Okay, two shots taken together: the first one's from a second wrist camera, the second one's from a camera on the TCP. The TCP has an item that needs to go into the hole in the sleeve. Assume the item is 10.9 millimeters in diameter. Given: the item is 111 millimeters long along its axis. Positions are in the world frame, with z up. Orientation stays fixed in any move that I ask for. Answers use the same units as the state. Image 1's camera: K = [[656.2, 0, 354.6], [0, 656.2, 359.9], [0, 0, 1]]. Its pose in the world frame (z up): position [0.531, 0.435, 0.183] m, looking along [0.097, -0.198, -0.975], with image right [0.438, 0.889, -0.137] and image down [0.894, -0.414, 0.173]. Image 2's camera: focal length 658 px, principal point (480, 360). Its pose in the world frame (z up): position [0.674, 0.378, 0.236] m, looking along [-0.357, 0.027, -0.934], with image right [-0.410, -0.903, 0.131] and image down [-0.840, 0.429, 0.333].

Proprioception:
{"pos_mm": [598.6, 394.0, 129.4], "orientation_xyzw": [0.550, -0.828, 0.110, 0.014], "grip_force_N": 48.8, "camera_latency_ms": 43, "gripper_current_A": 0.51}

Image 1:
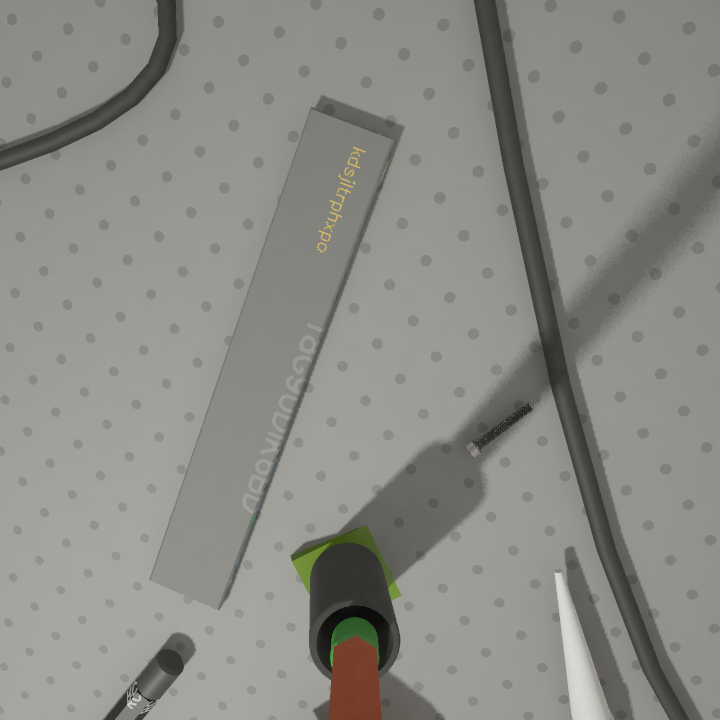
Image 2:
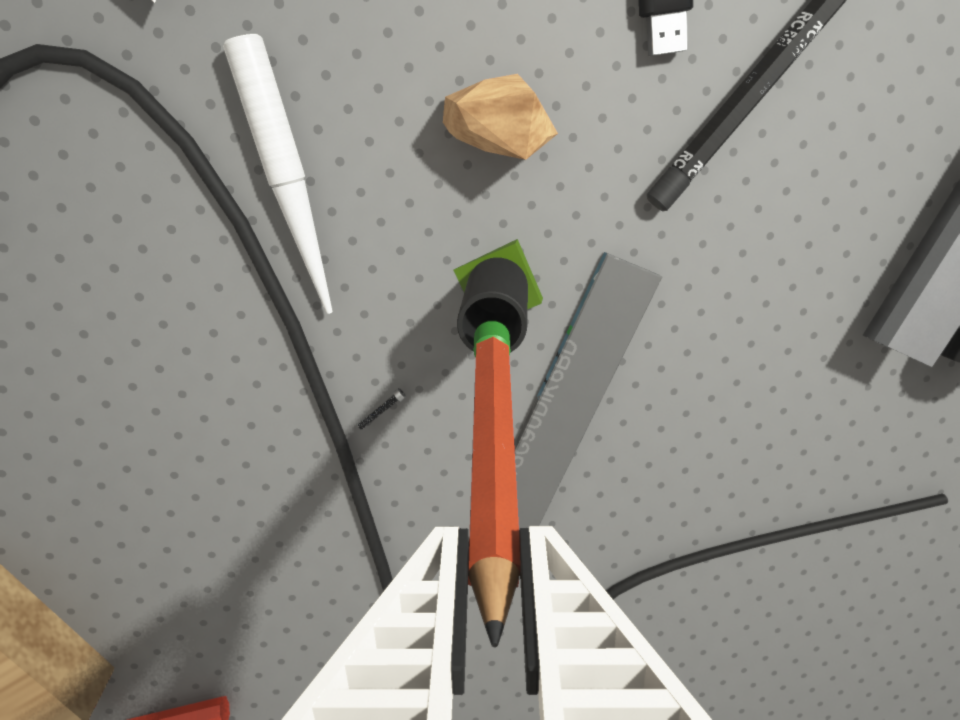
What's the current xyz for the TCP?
[598.6, 394.0, 129.4]
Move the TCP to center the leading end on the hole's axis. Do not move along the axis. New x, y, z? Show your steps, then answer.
Now at [598.6, 394.0, 129.4]
Move by [2.2, -0.8, 0.2]
x: 598.6 + 2.2 = 600.8
y: 394.0 - 0.8 = 393.2
z: 129.4 + 0.2 = 129.6
=> [600.8, 393.2, 129.6]
